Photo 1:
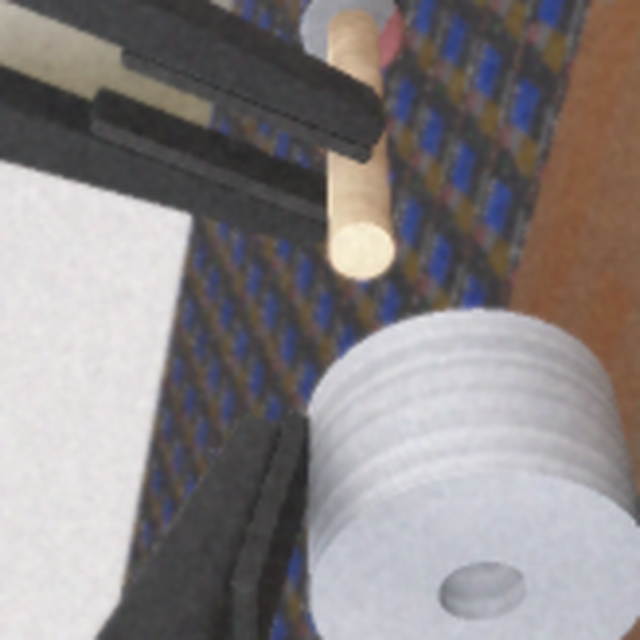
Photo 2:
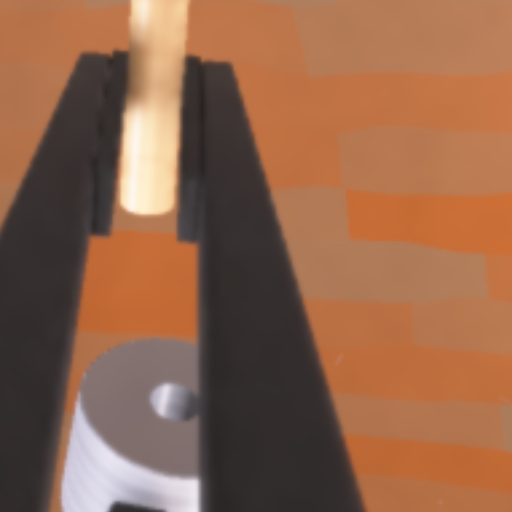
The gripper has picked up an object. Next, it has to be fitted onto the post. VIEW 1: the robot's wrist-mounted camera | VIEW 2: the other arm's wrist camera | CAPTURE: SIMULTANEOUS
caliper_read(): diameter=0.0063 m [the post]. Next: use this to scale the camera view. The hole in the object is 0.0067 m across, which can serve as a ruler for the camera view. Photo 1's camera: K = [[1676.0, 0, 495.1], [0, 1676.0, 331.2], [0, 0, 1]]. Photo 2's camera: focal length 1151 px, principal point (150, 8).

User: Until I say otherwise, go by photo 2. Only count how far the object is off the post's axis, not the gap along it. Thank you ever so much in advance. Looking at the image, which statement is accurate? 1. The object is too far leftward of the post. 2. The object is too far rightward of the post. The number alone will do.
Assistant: 2
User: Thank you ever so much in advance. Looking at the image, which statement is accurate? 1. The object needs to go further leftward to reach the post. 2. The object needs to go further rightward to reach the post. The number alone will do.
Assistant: 1
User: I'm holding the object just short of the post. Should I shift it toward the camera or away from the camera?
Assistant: I should shift it toward the camera.
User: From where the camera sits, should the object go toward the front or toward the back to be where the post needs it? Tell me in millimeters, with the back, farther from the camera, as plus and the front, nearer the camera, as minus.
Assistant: -5.7 mm
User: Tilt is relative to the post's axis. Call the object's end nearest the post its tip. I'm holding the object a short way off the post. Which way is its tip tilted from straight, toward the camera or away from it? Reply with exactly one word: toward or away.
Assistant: toward
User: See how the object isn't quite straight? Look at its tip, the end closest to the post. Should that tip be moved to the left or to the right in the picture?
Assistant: Left
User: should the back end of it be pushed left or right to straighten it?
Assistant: right
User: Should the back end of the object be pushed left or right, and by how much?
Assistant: Right, 6.3°
